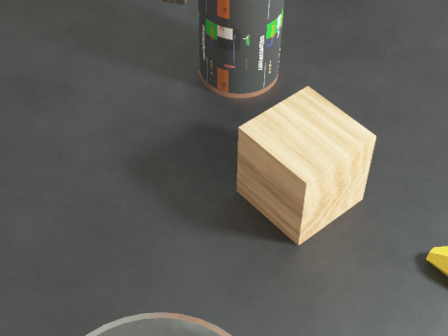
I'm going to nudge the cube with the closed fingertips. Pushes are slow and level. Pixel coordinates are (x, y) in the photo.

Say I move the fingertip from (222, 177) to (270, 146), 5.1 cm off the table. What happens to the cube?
It slides, and turns clockwise by about 10° (seen from above).
